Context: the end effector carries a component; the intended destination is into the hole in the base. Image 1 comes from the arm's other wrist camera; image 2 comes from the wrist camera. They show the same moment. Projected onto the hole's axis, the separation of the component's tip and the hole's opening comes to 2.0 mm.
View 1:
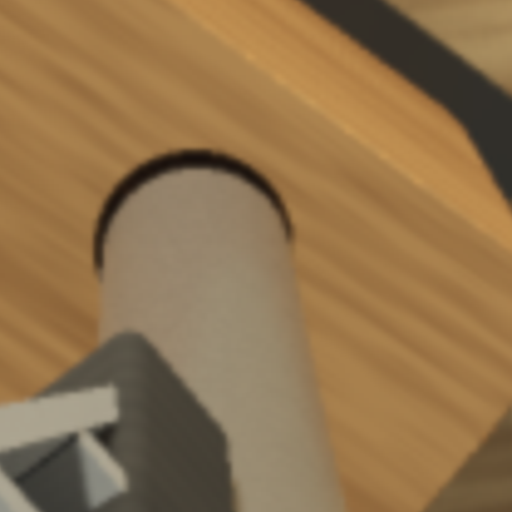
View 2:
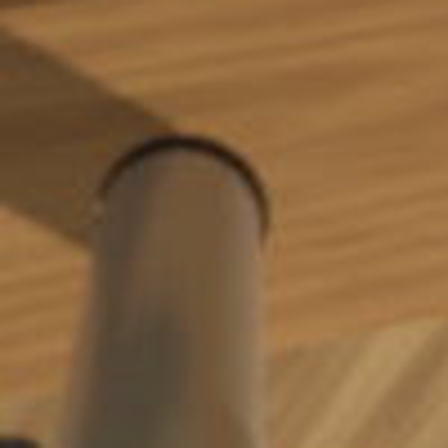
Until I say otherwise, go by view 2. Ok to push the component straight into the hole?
Yes. It's lined up and straight, so push it straight in.
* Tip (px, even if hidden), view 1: (196, 257)
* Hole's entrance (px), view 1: (193, 248)
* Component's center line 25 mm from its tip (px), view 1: (205, 371)
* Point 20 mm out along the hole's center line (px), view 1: (201, 333)
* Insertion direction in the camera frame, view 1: [-0.01, -0.42, 0.91]
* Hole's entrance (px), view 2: (181, 216)
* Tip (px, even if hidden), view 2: (179, 224)
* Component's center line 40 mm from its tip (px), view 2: (163, 393)
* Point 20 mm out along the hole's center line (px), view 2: (174, 292)
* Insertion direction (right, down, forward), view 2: [-0.09, -0.25, 0.96]
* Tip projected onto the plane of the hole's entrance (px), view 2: (180, 217)
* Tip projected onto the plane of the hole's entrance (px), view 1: (195, 249)
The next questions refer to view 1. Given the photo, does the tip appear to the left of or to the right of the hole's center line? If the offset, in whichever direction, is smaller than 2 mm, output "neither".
neither
